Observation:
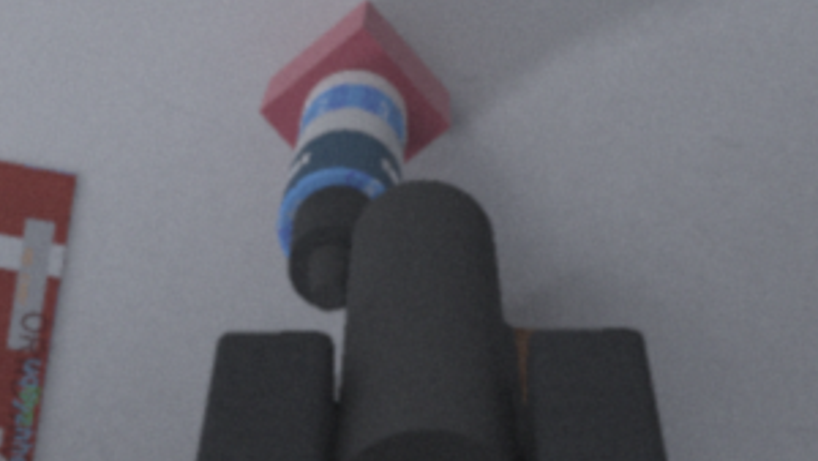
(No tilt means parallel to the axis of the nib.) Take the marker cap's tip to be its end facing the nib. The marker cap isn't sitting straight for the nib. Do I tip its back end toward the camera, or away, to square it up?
Toward

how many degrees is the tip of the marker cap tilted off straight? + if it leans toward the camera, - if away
+4°

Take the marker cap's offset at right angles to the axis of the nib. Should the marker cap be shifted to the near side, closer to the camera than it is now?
No

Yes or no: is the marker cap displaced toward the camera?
Yes

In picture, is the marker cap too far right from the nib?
Yes
